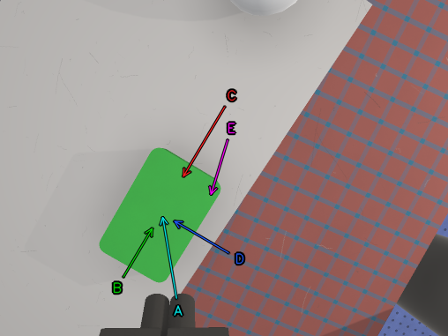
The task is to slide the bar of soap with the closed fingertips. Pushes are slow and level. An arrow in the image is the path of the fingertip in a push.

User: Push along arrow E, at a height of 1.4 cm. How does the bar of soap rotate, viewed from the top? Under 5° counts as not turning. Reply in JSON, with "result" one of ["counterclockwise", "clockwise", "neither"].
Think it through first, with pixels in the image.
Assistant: The push goes from (227, 139) to (211, 194).
In the image, it goes mostly down.
The center of mass is at (161, 213).
The push's line passes right of the center of mass.
Pushing down, right of the center of mass, turns it clockwise.
Answer: {"result": "clockwise"}
